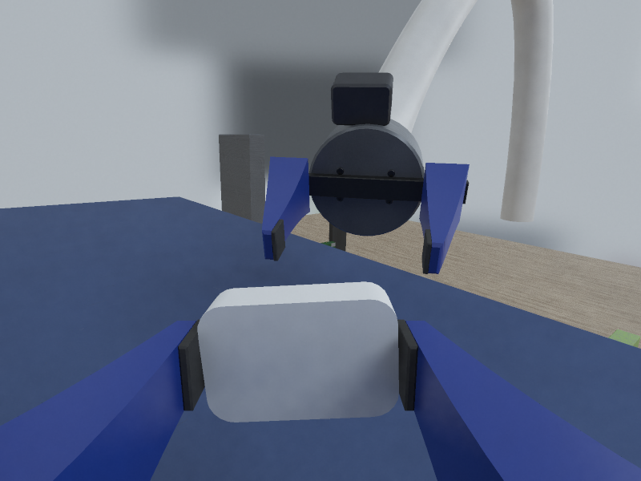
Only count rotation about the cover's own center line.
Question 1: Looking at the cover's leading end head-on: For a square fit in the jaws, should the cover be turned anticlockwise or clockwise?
anticlockwise
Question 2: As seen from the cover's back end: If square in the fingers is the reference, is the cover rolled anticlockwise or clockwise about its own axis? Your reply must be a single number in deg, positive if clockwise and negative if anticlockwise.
-3
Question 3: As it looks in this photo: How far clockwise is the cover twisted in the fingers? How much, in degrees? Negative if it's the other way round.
-3
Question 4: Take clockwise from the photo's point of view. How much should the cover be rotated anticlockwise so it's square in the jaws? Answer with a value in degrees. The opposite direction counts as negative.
-3
